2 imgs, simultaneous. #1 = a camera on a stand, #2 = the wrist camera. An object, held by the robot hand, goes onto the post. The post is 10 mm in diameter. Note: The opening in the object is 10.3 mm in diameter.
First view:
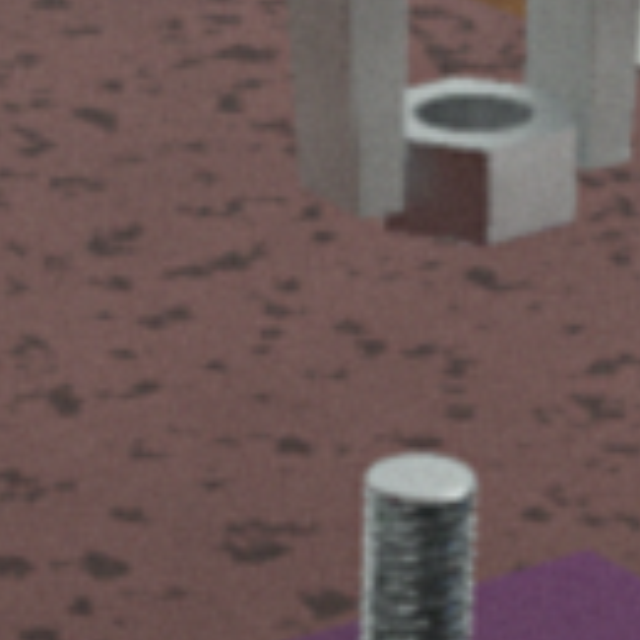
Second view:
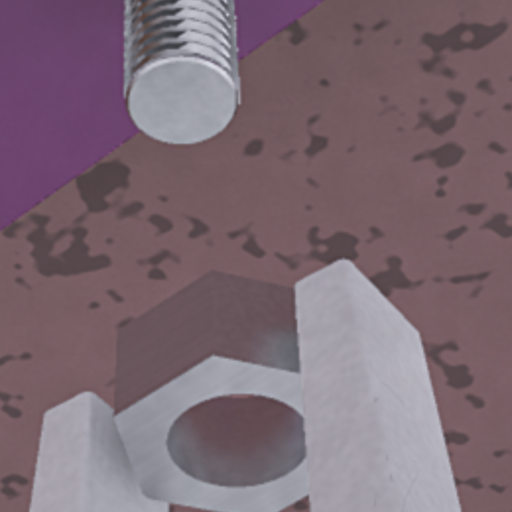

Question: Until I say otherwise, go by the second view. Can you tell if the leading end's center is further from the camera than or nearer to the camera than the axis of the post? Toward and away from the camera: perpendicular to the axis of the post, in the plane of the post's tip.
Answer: further
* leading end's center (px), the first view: (471, 209)
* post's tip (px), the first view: (421, 475)
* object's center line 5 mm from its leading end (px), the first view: (472, 153)
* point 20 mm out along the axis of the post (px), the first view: (428, 261)
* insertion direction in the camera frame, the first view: [-0.02, 0.87, 0.49]
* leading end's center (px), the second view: (236, 352)
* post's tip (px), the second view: (182, 103)
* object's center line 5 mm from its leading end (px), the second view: (238, 403)
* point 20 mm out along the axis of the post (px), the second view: (186, 269)
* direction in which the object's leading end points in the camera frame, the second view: [-0.06, -0.65, 0.76]
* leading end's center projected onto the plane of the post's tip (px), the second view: (224, 129)
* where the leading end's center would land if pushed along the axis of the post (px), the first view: (460, 491)
